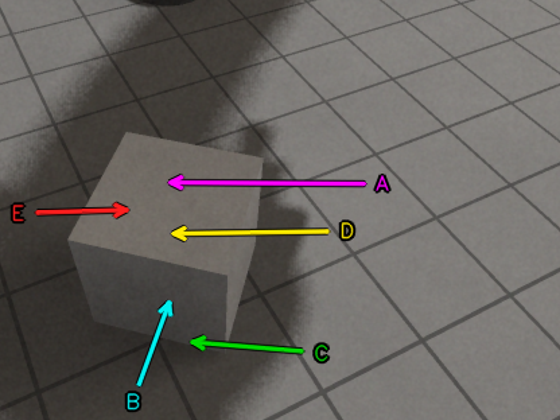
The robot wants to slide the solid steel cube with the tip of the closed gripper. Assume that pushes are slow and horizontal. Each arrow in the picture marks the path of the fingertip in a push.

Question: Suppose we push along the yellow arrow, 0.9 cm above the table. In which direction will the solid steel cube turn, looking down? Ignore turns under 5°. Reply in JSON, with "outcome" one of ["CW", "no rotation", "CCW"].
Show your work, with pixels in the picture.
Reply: The push goes from (327, 231) to (173, 233).
In the picture, it goes mostly left.
The center of mass is at (175, 242). Projected to the push's height, it's at (177, 266).
The push's line passes above the center of mass.
Pushing left, above the center of mass, turns it counterclockwise.
Answer: {"outcome": "CCW"}
